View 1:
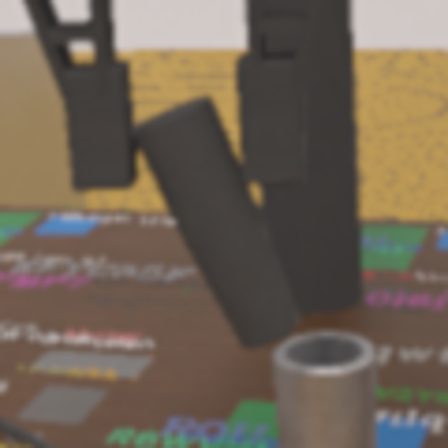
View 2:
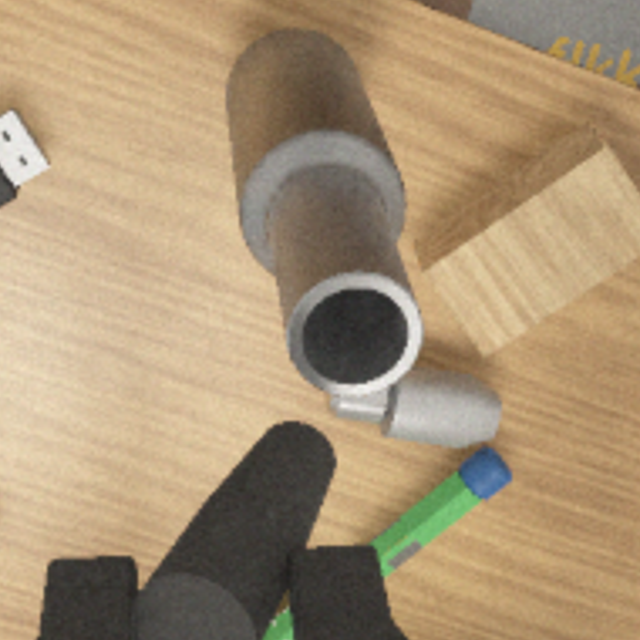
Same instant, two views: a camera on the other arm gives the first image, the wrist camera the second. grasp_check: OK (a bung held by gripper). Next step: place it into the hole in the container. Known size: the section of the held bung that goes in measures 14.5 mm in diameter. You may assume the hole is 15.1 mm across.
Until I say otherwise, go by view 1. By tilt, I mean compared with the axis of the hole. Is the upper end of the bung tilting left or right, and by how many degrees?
Left, 20.3 degrees
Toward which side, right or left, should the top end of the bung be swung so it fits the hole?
right
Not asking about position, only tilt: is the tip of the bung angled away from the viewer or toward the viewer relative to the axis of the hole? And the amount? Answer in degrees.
toward, 2.6°
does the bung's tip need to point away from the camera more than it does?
yes
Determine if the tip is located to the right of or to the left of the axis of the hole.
left
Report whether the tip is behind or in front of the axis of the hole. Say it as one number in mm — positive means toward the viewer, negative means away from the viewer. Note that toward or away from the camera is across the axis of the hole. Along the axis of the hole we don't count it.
13.1
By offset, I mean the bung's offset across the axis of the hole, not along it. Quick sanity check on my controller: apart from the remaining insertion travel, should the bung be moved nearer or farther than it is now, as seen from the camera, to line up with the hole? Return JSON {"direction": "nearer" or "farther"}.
{"direction": "farther"}
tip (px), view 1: (270, 333)
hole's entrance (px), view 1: (324, 351)
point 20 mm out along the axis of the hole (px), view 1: (320, 251)
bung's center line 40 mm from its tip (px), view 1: (178, 130)
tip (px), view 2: (296, 457)
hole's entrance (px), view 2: (355, 337)
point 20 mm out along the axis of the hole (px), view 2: (372, 403)
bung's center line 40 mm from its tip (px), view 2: (201, 615)
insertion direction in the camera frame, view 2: [-0.02, -0.51, 0.86]
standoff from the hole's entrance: 9.5 mm
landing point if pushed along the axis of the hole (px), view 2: (291, 424)
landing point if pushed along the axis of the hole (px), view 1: (273, 382)
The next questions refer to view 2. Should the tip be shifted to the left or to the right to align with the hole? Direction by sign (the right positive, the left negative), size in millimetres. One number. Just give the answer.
11.3
